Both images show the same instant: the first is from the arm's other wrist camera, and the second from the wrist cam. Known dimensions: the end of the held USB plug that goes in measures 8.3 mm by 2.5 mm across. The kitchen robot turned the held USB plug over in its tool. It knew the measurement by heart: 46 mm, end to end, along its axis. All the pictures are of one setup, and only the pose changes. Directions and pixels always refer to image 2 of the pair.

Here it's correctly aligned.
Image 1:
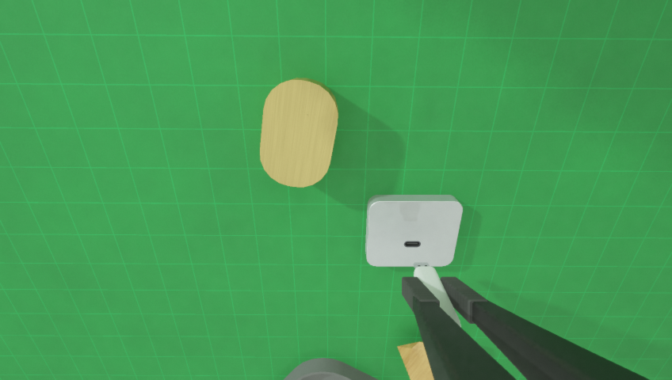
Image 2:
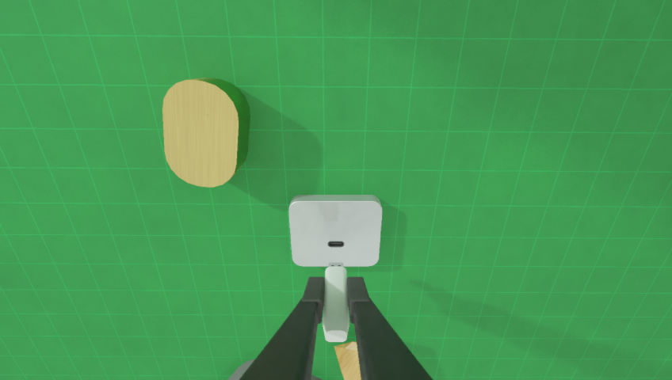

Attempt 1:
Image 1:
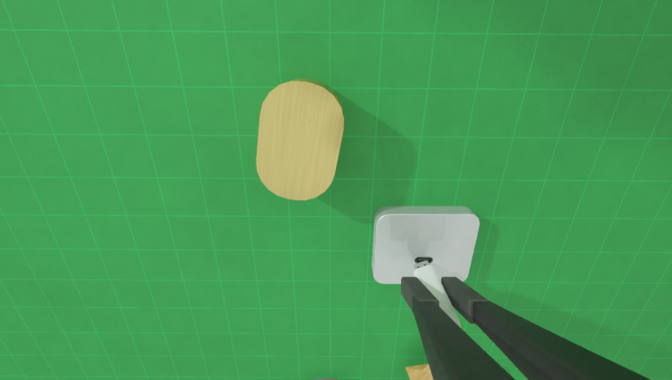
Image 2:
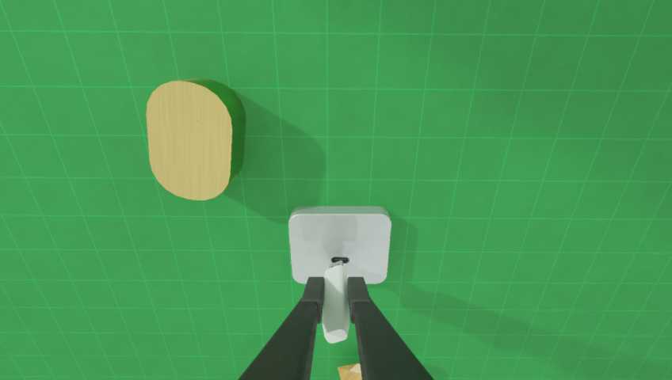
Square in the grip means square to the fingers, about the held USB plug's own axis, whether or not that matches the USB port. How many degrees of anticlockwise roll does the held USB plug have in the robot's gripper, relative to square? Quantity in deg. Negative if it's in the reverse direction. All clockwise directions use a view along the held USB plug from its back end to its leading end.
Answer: 24
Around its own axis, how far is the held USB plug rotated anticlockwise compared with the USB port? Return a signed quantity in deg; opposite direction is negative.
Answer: 24
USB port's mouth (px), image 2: [340, 260]
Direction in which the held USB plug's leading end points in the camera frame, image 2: [0.00, -0.40, 0.92]
